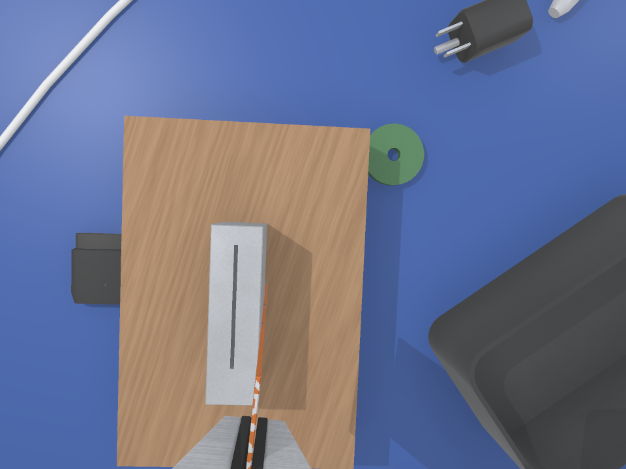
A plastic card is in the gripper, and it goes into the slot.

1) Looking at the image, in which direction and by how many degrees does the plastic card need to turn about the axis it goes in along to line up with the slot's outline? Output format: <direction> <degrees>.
counterclockwise 4

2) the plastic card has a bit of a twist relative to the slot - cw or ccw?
cw

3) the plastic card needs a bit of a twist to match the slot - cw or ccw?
ccw

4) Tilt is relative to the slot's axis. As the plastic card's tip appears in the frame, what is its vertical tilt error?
Tip tilted up

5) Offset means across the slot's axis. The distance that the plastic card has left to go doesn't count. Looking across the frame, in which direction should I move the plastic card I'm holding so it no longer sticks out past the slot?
To the left.

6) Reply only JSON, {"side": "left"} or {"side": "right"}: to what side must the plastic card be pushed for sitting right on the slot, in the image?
{"side": "left"}

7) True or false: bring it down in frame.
False

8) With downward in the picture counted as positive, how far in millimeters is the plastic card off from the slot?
+10.8 mm

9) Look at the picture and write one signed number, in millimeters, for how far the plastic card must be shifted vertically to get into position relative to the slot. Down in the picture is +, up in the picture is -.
-10.8 mm
